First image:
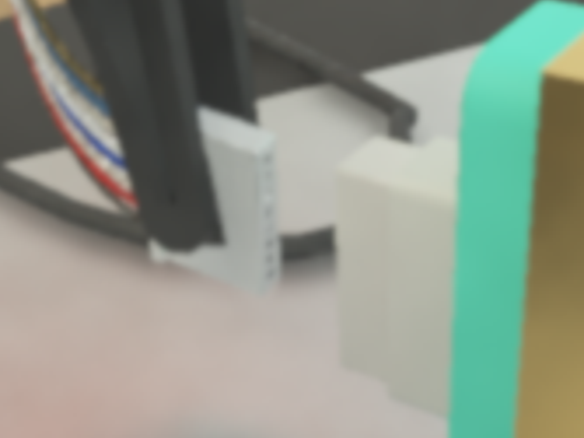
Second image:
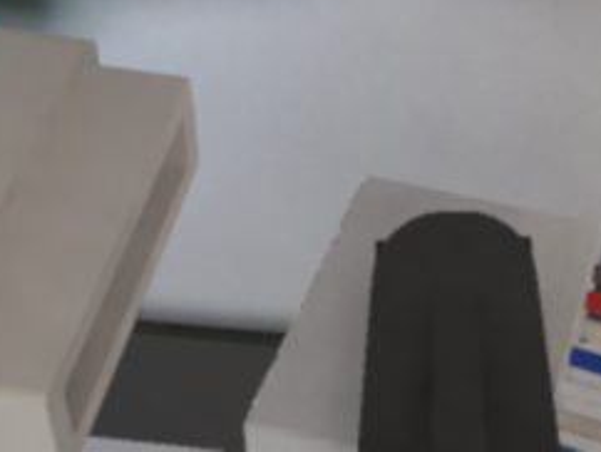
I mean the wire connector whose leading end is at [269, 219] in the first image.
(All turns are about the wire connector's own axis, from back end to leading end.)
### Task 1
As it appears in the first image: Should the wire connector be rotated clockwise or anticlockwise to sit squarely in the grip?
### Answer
clockwise
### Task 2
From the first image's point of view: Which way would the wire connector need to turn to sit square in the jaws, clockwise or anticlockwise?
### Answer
clockwise
